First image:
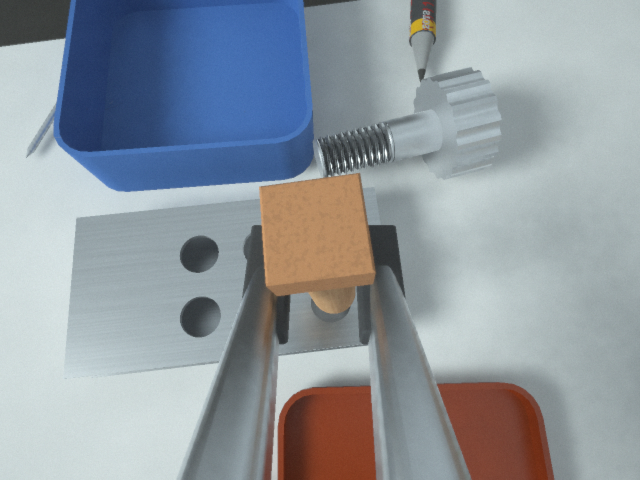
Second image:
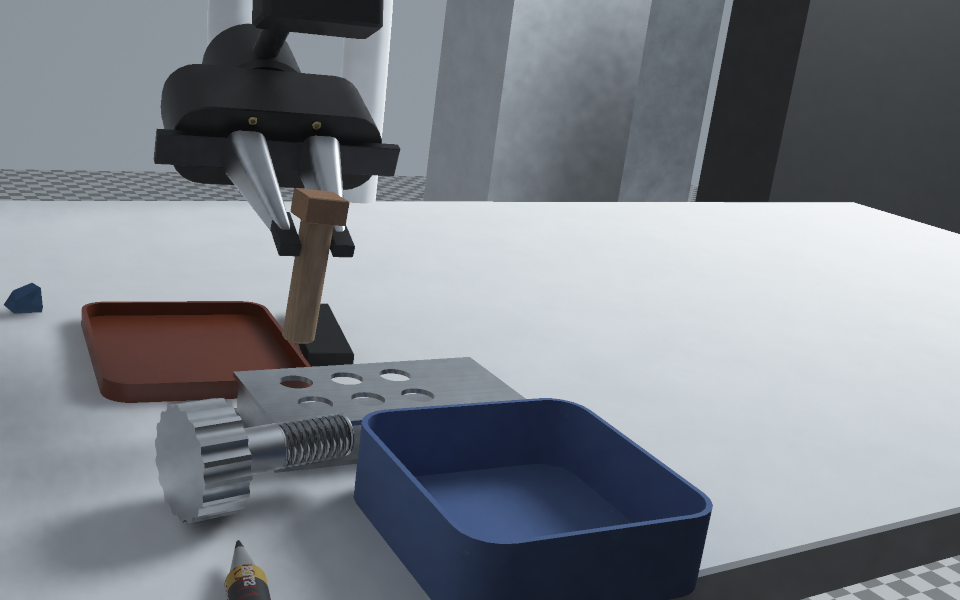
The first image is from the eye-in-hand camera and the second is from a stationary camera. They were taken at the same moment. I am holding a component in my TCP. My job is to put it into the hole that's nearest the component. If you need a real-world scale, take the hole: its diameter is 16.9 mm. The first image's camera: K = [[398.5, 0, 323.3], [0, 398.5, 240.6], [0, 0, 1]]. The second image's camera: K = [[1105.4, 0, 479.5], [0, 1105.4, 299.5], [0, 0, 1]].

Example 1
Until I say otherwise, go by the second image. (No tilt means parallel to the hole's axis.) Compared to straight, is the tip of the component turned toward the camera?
Yes
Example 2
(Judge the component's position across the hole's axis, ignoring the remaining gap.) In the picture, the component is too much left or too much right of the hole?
Too much left
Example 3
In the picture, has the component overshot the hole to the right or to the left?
It has overshot to the left.
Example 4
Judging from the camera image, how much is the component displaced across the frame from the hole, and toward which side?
1 mm toward the left
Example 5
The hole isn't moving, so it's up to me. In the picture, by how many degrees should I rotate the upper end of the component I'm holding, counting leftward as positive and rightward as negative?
4°
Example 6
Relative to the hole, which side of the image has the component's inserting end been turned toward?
Left
